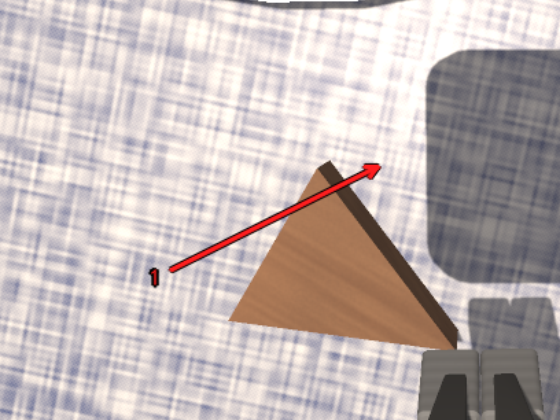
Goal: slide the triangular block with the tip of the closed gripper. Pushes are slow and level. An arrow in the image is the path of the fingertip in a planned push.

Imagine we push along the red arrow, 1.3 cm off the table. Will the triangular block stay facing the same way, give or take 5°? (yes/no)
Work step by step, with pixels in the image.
The push goes from (171, 269) to (377, 167).
In the image, it goes mostly right.
The center of mass is at (340, 272).
The push's line passes above the center of mass.
Pushing right, above the center of mass, turns it clockwise.
Answer: no
